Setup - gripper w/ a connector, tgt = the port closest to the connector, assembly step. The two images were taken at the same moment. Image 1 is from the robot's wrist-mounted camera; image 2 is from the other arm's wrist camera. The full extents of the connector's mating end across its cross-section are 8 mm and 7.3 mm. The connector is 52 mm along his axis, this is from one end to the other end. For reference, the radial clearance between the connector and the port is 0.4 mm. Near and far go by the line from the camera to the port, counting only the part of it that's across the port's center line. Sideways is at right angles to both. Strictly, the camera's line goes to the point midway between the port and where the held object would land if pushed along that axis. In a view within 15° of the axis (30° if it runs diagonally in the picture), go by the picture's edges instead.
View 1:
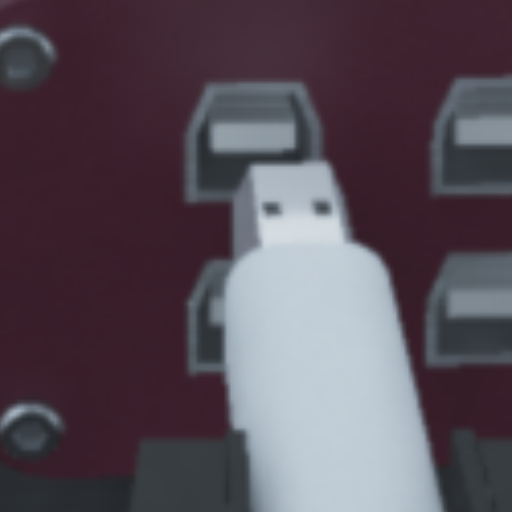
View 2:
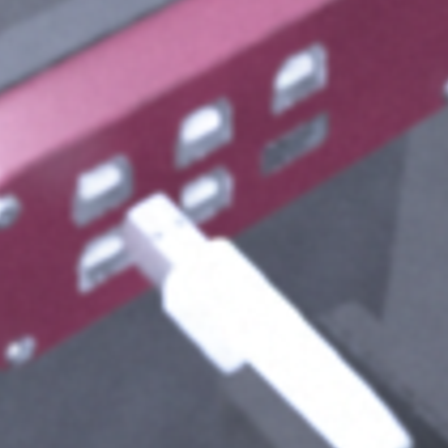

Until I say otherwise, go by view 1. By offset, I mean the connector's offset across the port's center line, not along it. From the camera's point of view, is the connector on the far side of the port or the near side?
The far side

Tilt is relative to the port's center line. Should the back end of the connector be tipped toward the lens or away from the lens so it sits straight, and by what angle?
Toward the lens, 8.0°

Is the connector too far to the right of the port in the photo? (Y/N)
Y
